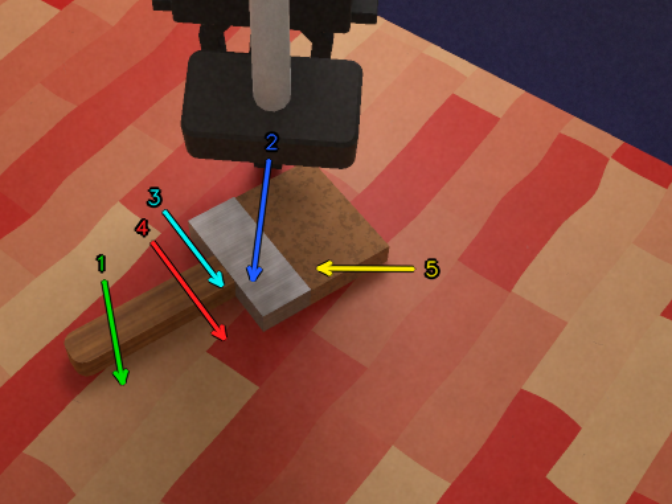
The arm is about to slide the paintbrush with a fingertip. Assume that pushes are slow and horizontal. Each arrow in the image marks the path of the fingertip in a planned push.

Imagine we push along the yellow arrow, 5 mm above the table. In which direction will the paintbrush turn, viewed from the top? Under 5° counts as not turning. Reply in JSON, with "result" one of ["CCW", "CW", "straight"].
{"result": "CCW"}
